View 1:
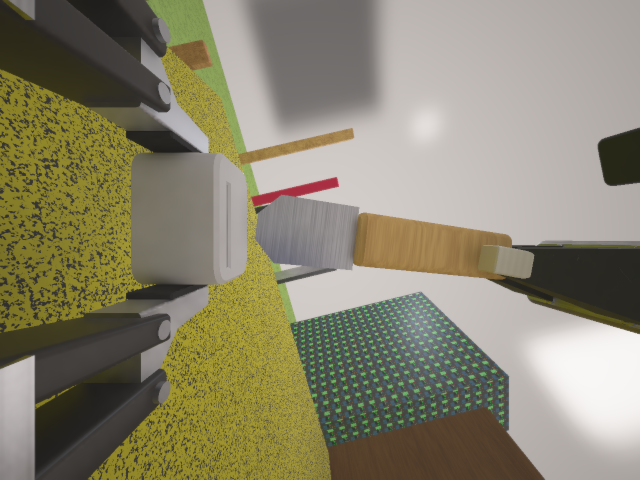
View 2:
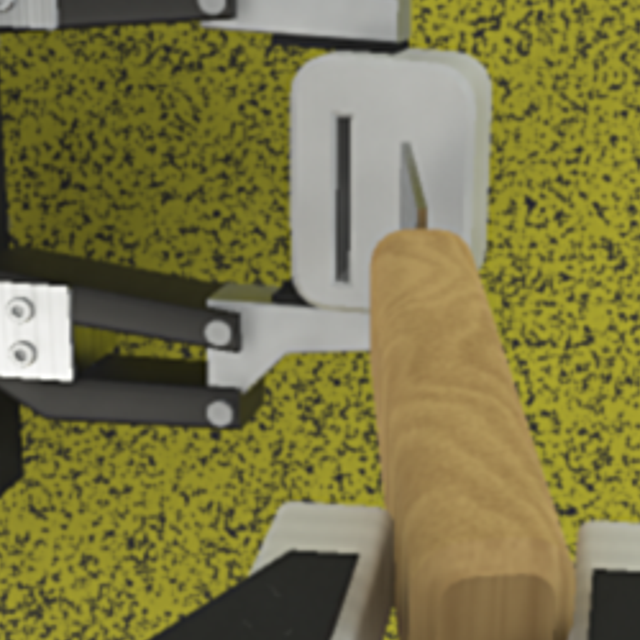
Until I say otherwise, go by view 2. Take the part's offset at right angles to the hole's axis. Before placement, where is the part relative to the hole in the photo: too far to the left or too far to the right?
It's too far to the right.

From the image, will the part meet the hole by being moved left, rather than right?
Yes

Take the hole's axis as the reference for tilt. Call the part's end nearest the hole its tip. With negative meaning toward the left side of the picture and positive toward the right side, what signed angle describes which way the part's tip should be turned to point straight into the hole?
+13°

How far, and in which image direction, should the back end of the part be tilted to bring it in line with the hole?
13° to the left

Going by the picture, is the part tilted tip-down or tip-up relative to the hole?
tip-up

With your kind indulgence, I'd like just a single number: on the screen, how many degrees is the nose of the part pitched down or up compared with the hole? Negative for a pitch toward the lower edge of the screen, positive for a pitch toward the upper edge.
+8°

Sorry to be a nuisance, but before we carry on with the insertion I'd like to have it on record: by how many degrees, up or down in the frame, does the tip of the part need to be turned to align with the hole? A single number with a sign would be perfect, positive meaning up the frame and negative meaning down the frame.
-8°
